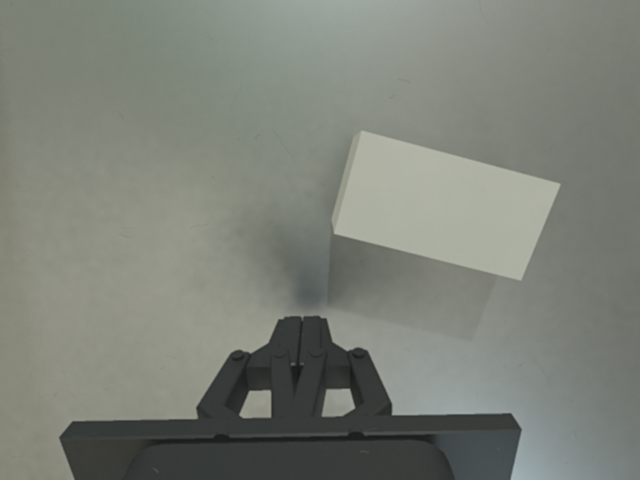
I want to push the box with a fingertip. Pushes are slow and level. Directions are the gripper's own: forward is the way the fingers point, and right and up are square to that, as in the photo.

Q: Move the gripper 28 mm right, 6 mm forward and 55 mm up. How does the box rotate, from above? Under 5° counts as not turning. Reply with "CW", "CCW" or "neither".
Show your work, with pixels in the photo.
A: The push goes from (302, 328) to (367, 201).
In the photo, it goes mostly up.
The center of mass is at (431, 203).
The push's line passes left of the center of mass.
Pushing up, left of the center of mass, turns it clockwise.
Answer: CW
